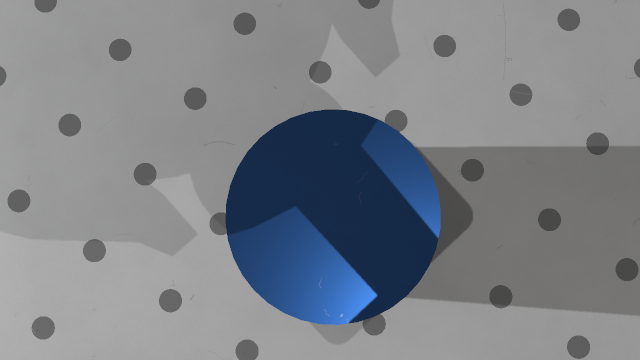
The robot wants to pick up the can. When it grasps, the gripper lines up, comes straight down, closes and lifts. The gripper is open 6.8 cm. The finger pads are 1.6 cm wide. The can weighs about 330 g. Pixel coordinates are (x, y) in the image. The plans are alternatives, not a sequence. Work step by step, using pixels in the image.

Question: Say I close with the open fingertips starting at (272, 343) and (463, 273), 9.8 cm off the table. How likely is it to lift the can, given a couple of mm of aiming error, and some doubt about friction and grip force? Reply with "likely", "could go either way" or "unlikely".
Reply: Way in: clear.
The fingers overlap it by 2.4 cm from their tips.
They meet a corner or a slope.
That's too steep for friction to hold.
Answer: unlikely

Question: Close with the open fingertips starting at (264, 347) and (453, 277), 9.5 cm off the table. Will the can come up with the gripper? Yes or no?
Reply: Way in: clear.
The fingers overlap it by 2.7 cm from their tips.
They meet a corner or a slope.
That's too steep for friction to hold.
Answer: No
